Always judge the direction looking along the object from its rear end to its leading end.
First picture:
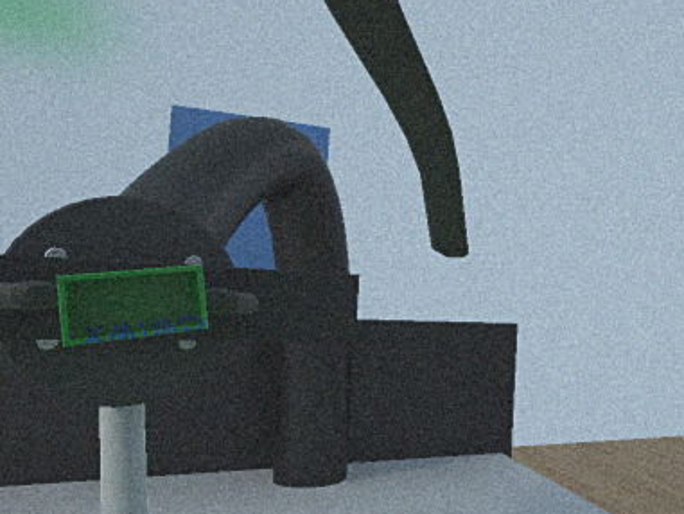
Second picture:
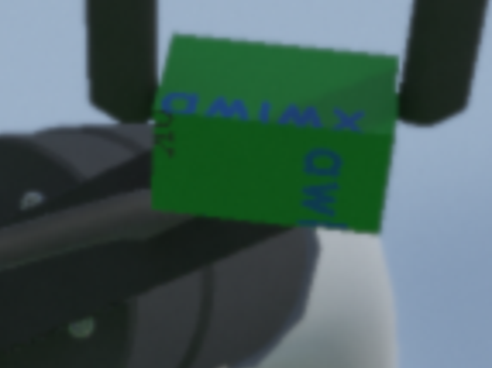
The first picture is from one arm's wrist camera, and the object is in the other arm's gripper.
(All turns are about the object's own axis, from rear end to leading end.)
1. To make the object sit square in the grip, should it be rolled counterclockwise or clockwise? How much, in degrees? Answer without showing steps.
Counterclockwise, 9 degrees

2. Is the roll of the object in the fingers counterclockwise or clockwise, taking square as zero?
Clockwise

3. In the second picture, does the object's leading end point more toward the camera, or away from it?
Away
